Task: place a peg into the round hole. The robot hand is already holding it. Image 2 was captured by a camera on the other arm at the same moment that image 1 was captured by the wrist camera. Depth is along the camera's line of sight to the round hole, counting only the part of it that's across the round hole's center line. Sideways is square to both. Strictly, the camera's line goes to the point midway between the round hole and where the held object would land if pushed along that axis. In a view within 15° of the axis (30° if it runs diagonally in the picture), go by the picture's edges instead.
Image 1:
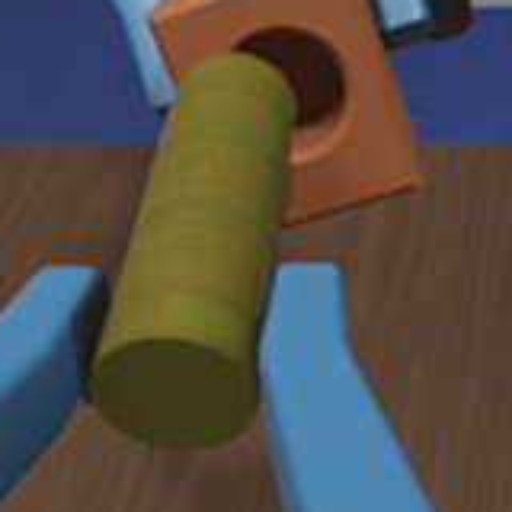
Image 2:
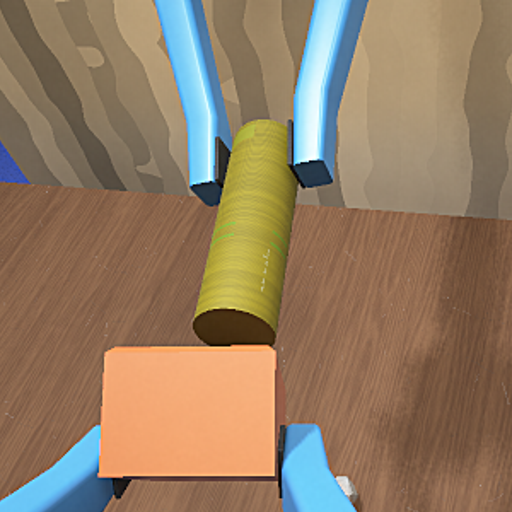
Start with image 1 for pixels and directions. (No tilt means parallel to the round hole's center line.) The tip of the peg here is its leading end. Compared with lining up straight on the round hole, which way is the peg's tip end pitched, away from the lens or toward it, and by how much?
Toward the lens, 16.2°
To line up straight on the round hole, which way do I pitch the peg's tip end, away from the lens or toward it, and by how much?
Away from the lens, 16.2°
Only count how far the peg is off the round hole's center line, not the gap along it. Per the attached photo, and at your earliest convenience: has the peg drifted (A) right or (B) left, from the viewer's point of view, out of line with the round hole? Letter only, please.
B
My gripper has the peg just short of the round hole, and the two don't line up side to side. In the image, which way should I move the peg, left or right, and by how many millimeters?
Right, 8.4 mm
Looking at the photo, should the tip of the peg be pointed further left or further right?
It should be pointed further right.
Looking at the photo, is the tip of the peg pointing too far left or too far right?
It's pointing too far left.
